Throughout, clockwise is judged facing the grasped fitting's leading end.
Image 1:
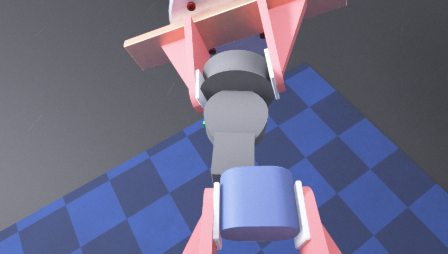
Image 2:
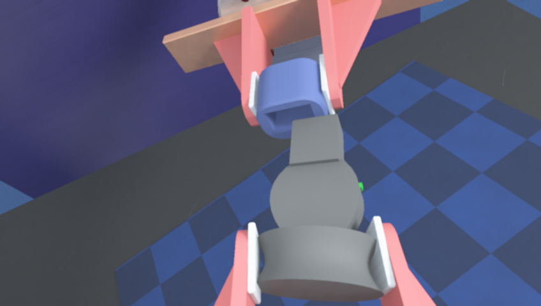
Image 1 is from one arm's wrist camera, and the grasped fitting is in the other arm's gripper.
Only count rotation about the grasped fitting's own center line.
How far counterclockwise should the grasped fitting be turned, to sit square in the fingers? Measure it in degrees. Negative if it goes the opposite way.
17
